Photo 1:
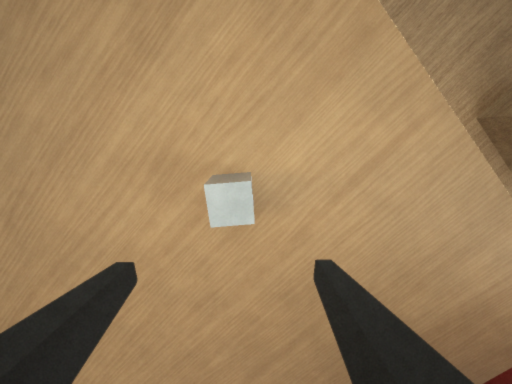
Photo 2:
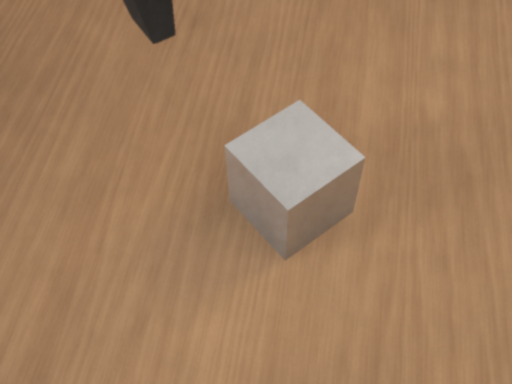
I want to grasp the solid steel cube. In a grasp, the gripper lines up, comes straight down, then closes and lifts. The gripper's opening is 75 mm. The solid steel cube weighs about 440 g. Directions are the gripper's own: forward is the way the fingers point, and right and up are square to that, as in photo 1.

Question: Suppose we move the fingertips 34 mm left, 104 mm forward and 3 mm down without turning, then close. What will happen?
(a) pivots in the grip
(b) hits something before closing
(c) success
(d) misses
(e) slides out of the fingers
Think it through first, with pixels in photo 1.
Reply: Open fingertips: (163, 198) and (243, 198)
Their height above the table: 17 mm
Way in: a finger hits the solid steel cube at (248, 201).
Answer: b

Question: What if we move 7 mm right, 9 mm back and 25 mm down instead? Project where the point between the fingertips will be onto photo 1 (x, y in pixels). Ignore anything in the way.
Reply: (243, 334)

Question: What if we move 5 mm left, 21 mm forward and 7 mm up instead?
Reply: (221, 231)

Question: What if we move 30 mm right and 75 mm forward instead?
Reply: (275, 205)
